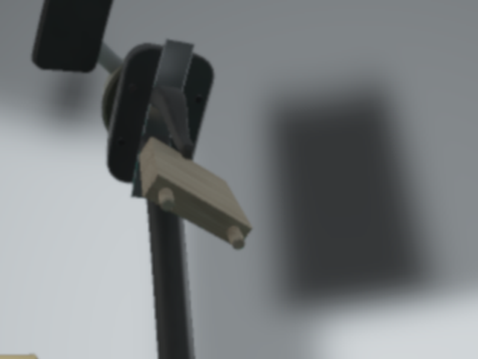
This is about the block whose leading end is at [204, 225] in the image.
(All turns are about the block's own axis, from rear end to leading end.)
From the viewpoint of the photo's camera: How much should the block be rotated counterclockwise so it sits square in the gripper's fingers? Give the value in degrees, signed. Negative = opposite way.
22
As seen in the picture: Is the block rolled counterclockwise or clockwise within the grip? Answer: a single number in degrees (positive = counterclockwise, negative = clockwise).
-22
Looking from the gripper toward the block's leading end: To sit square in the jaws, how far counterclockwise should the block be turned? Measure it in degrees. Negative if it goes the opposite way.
-22
